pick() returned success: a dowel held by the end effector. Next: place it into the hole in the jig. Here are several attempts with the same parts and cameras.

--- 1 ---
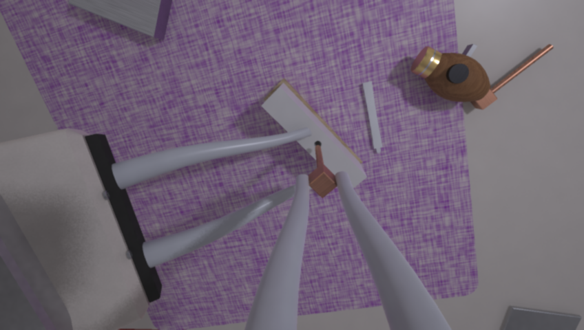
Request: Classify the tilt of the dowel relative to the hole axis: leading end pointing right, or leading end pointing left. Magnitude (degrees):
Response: 0°

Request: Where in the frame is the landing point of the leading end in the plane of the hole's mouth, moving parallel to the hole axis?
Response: (317, 144)

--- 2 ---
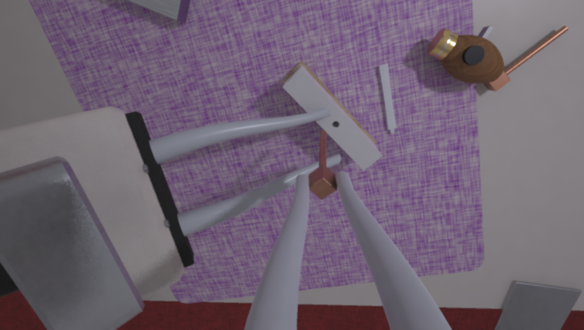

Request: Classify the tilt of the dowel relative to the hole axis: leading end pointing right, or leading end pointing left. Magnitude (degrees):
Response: right, 5°

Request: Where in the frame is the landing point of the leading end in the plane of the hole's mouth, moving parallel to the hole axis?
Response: (321, 123)

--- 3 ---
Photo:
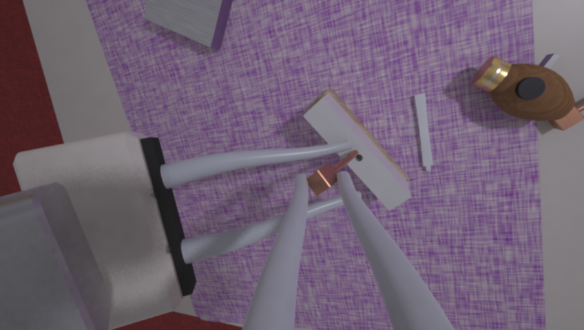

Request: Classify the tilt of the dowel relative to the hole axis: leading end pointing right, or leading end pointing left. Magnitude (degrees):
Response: right, 16°

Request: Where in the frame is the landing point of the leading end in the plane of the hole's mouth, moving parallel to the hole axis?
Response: (355, 150)

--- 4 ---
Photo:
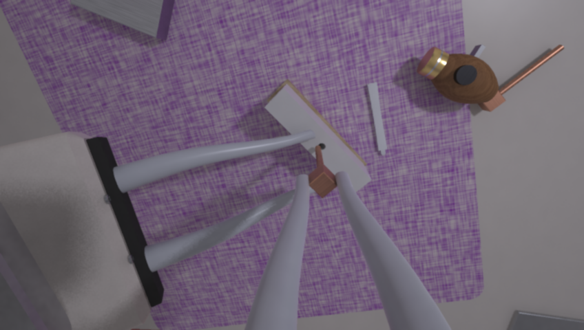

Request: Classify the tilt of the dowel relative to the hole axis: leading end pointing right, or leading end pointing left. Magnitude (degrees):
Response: left, 1°

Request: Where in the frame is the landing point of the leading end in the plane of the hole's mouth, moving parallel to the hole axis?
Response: (317, 146)

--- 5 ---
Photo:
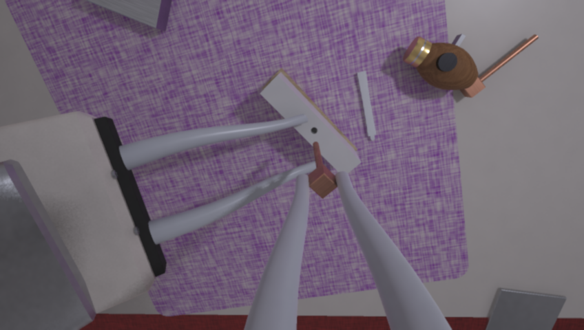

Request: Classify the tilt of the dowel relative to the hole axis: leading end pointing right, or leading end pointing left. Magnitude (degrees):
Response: left, 1°

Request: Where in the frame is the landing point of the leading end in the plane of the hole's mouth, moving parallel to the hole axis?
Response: (314, 136)

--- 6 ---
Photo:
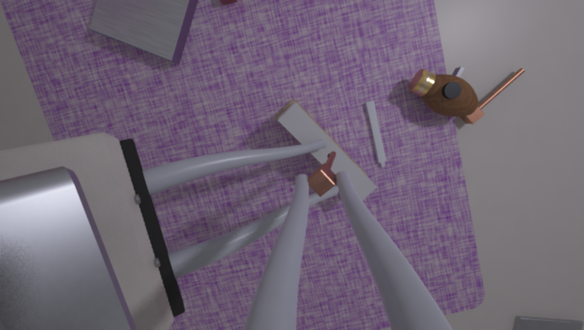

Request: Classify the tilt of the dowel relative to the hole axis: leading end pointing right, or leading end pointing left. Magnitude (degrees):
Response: right, 16°

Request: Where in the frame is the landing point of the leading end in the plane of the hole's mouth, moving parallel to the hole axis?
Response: (328, 149)

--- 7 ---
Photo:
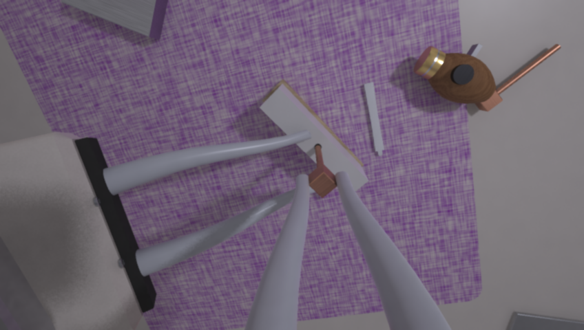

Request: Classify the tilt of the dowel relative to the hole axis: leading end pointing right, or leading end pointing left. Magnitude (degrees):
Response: 0°

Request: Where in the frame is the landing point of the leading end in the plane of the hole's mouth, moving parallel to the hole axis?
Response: (317, 147)

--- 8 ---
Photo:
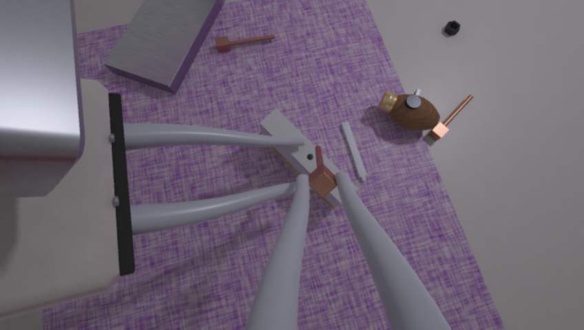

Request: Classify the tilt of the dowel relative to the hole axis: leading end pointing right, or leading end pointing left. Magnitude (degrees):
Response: right, 6°

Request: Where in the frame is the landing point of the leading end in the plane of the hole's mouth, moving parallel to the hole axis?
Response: (312, 156)
